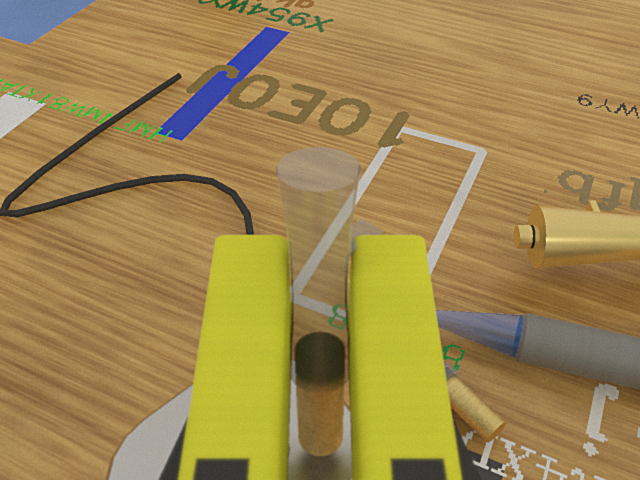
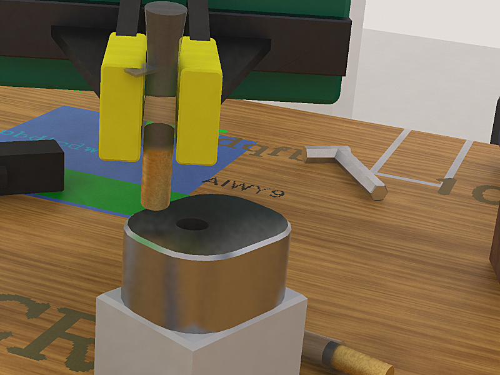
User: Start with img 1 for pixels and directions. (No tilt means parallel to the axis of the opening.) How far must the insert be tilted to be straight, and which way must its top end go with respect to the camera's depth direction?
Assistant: 8.4 degrees, top end toward the camera
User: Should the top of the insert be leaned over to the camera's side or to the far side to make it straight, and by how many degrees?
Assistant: To the camera's side, 8.4 degrees.
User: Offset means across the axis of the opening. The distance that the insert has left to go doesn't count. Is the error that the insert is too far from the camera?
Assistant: No
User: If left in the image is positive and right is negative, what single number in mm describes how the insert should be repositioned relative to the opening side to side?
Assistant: +8.3 mm
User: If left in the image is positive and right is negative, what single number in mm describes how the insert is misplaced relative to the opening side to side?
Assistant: -8.3 mm
